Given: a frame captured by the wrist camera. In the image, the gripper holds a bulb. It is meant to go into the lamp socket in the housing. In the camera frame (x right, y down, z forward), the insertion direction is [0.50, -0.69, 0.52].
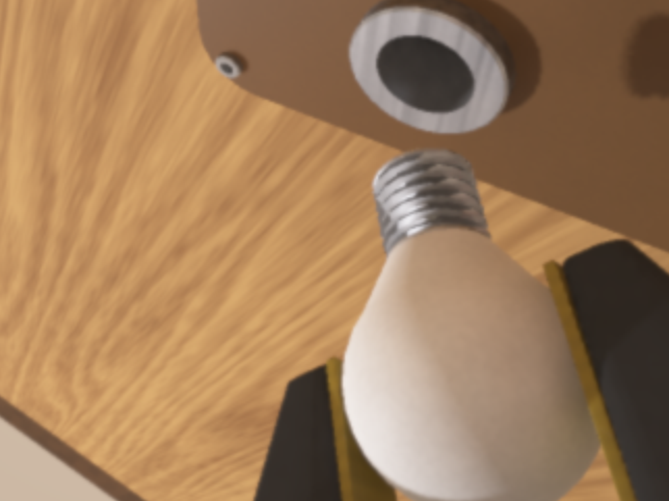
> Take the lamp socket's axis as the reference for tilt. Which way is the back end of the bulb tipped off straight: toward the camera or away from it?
The back end is tipped toward the camera.

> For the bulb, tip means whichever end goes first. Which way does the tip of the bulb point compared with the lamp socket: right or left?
Left

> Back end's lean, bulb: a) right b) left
a

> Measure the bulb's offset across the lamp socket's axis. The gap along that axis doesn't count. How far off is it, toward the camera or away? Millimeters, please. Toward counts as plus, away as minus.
-0.6 mm

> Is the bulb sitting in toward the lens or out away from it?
out

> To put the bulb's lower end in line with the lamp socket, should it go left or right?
Left

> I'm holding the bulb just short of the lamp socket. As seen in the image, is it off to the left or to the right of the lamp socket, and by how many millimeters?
To the right, 5.7 mm
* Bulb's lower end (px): (421, 178)
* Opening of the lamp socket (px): (424, 75)
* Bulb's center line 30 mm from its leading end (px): (477, 417)
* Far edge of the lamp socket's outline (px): (408, 105)
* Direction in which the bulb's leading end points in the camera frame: [-0.01, -0.74, 0.67]
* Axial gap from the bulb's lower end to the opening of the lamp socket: 1.45 cm
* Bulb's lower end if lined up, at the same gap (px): (380, 153)
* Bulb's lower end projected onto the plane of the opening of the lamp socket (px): (462, 98)
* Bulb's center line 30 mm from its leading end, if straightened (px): (312, 387)
